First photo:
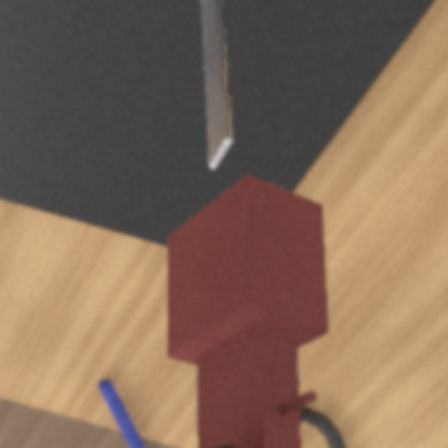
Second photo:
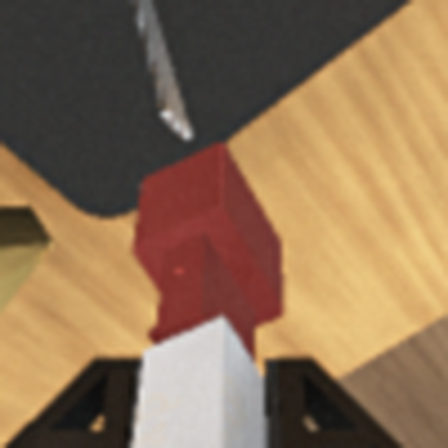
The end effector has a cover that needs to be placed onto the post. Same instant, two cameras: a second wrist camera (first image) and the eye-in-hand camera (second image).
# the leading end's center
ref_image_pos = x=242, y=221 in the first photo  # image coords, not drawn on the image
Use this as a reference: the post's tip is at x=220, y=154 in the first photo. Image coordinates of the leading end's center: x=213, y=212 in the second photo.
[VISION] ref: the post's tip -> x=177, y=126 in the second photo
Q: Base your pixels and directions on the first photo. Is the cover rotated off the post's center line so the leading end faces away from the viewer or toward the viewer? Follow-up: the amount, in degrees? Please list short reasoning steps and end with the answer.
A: Leading end at x=242, y=221
30 mm back along its center line: x=247, y=434
If it were straight, that would be at x=256, y=409
The difference has a component of 30.2 px away from the viewer
At about 4.56 px/mm, that's 30.2 / 4.56 = 6.6 mm
Its rear end leans asin(6.6 / 30) = 13° that way, so its leading end points toward the viewer
Final answer: Toward, 13°

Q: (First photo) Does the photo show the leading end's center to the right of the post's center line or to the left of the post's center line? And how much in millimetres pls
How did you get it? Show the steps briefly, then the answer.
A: Leading end at x=242, y=221, post at x=220, y=154
Gap along the axis ≈ 17.0 mm
Pushed straight on, it lands at x=236, y=133
Its miss has a component of 16.9 px to the right
Scale that way ≈ 7.11 px/mm
Offset = 16.9 / 7.11 = 2.4 mm
Final answer: Right, 2.4 mm

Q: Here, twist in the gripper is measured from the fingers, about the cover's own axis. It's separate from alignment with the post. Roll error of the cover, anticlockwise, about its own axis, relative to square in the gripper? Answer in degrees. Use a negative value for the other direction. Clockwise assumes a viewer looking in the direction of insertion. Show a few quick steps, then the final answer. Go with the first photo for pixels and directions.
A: Across its leading end, its midline runs from x=203, y=206 to x=280, y=235
Square in the fingers, that would run from x=223, y=197 to x=260, y=243
So it's rolled about 29° anticlockwise
Final answer: 29

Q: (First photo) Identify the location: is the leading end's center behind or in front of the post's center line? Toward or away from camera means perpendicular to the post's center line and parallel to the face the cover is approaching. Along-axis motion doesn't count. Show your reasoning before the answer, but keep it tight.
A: The first photo: leading end at x=242, y=221, post at x=220, y=154
The second photo: leading end at x=213, y=212, post at x=177, y=126
Let g be the gap along the axis, d the offset away from the first photo's camera, and s the offset to the right in the first photo
s ≈ 2.4 mm
In the first photo it looks 8.7 mm out along the axis: 0.67 g + 0.75 d - 0.01 s = 8.7
In the second photo it looks 12.3 mm out along the axis: 0.53 g - 0.48 d + 0.7 s = 12.3
Solving: g = 16.9 mm, d = -3.5 mm
Final answer: In front

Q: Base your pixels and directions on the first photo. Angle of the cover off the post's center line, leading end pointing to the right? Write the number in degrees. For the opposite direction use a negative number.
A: 2

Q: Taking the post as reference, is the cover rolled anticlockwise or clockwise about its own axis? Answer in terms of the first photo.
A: Clockwise

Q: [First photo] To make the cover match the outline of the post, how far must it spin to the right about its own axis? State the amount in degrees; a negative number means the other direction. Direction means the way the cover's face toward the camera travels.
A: -10

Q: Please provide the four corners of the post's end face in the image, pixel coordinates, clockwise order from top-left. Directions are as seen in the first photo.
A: x=226, y=138, x=233, y=140, x=215, y=170, x=208, y=168

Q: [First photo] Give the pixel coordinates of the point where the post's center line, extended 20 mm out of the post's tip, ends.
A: x=227, y=258

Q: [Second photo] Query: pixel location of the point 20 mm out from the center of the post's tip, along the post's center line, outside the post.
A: x=199, y=205

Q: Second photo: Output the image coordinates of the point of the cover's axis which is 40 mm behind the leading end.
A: x=205, y=394

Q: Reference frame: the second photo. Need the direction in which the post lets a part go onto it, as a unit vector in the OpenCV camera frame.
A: [-0.21, -0.68, 0.70]

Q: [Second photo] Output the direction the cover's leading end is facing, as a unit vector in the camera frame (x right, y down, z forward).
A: [-0.02, -0.60, 0.80]

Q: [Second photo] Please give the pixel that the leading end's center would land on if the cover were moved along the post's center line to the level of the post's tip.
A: x=193, y=145

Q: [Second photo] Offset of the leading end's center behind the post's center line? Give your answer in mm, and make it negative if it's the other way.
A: 3.9
